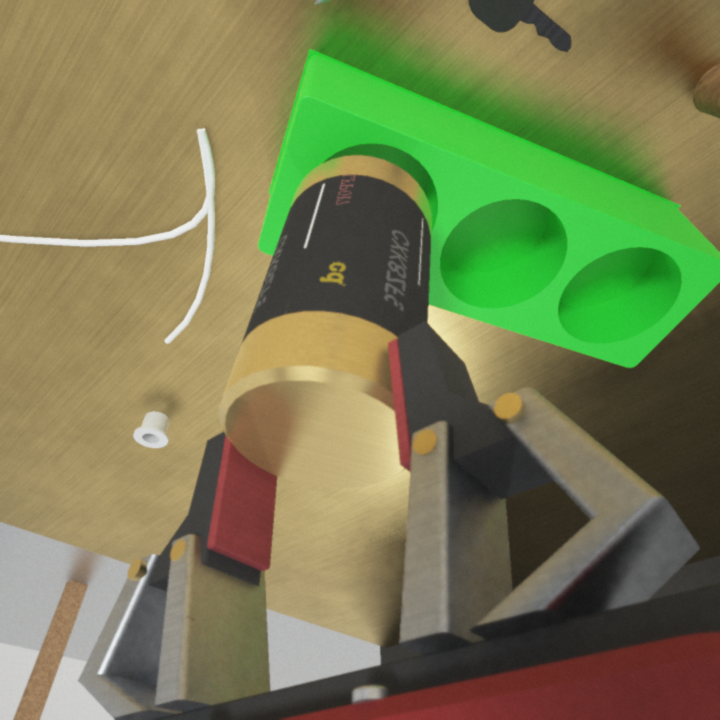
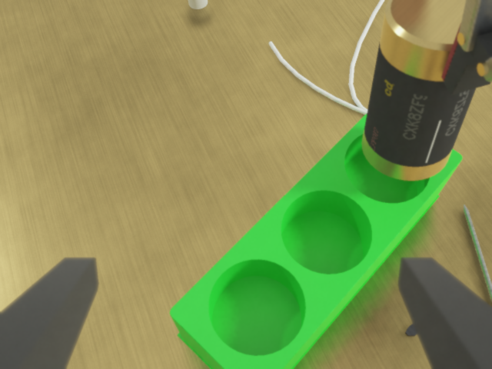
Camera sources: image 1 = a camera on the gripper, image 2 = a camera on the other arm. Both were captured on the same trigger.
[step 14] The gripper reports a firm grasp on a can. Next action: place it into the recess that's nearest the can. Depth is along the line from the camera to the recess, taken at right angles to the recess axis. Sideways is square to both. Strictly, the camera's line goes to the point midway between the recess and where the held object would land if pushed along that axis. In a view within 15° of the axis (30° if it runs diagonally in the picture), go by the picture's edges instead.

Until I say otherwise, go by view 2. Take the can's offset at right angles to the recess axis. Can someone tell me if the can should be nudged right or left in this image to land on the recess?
It should be nudged left.
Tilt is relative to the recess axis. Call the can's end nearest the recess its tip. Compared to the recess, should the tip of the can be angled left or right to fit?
Left.
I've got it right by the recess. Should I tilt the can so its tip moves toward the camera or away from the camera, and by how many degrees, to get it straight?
Tip away from the camera, 6°
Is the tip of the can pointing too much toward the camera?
Yes
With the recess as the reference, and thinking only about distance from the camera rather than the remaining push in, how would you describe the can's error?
Further from the camera than the target
